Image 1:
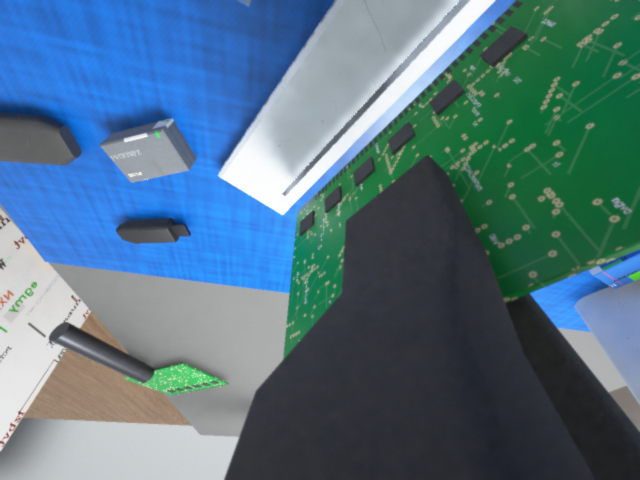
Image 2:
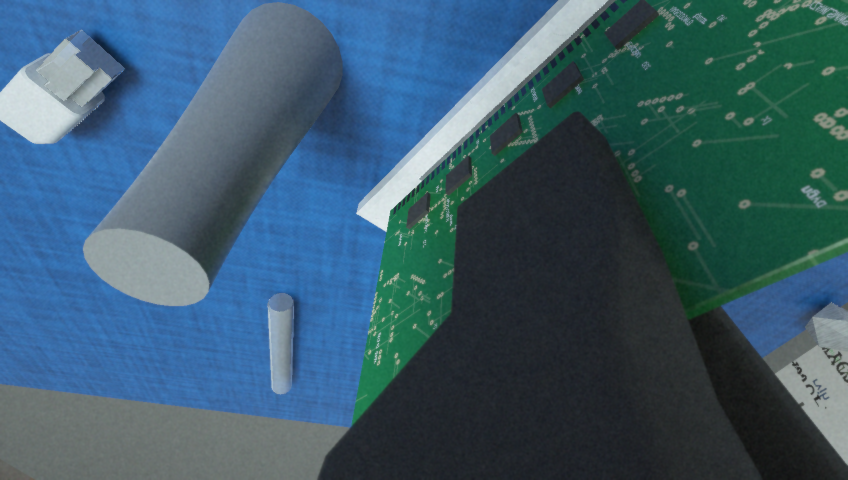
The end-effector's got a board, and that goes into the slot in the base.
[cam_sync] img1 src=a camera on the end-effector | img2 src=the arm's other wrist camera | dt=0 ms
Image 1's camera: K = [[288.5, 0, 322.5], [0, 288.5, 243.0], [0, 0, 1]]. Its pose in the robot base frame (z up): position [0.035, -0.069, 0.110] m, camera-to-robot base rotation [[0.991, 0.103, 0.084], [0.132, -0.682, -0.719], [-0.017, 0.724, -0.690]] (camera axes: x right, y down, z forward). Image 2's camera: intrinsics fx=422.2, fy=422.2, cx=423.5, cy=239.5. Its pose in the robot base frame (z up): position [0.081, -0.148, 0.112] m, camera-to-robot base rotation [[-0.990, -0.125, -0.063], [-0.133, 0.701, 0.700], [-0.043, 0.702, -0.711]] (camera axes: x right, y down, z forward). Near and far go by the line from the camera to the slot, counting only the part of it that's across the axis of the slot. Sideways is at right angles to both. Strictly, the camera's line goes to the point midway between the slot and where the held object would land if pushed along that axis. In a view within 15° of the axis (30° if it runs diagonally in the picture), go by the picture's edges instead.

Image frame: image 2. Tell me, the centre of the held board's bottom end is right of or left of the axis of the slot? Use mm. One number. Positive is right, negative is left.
-7.5
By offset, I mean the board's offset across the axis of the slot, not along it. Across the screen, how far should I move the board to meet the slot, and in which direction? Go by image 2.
7.5 mm to the right
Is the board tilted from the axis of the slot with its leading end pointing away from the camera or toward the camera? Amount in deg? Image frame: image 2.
away, 1°
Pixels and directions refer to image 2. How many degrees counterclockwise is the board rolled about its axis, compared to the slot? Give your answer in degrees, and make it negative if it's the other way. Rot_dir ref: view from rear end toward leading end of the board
0
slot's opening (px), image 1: (358, 114)
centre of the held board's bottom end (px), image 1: (386, 128)
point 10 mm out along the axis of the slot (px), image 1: (360, 127)
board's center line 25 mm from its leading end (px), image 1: (400, 173)
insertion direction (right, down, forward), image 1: [0.02, -0.72, 0.69]
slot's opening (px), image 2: (543, 67)
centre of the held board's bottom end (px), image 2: (516, 96)
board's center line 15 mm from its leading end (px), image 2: (524, 129)
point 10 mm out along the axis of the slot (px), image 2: (550, 85)
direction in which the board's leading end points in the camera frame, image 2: [0.06, -0.69, 0.72]
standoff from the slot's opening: 13.2 mm
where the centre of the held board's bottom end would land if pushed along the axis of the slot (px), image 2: (510, 71)
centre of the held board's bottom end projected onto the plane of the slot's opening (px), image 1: (381, 111)
